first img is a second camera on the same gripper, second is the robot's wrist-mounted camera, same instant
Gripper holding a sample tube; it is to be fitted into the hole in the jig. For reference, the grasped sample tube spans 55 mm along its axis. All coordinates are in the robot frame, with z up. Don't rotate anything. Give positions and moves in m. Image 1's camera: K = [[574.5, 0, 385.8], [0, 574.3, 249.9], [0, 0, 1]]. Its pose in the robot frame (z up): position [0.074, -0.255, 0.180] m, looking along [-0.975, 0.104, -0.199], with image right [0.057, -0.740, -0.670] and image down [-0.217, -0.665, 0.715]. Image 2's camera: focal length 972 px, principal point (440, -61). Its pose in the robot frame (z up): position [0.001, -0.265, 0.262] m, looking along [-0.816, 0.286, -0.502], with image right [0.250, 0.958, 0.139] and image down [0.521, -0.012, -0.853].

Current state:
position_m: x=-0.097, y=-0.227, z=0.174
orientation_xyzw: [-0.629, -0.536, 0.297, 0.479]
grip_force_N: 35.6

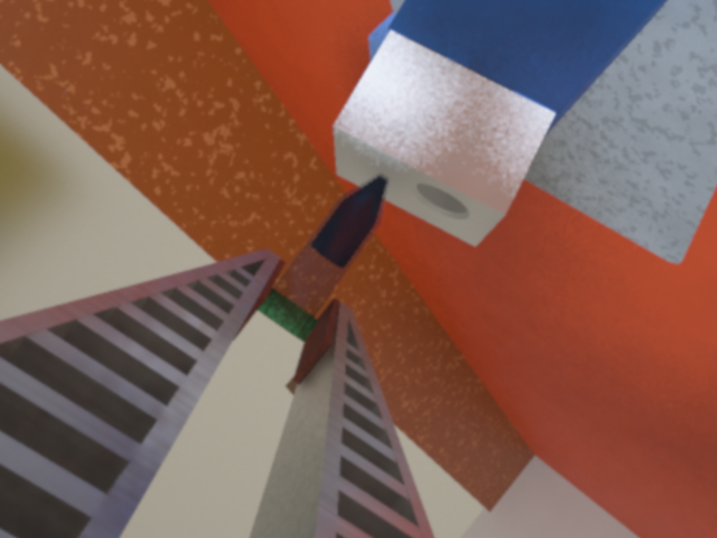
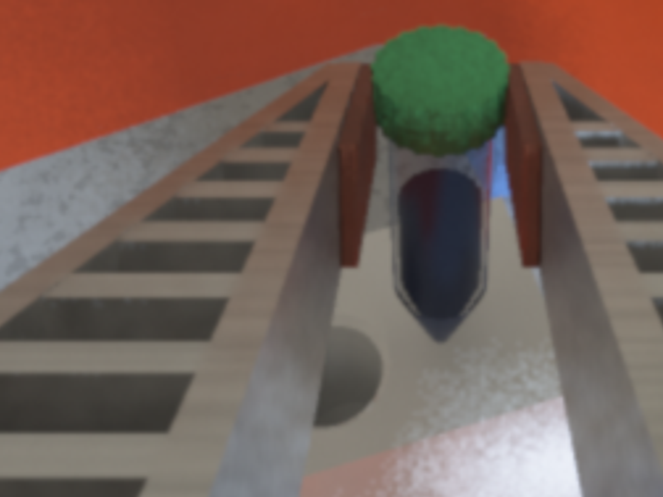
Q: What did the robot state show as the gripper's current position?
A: x=-0.097, y=-0.227, z=0.174
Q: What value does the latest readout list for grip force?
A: 35.6 N
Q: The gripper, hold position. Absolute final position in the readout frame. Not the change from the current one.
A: x=-0.097, y=-0.227, z=0.174
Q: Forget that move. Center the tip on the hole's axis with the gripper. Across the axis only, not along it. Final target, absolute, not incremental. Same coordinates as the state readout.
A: x=-0.097, y=-0.245, z=0.169
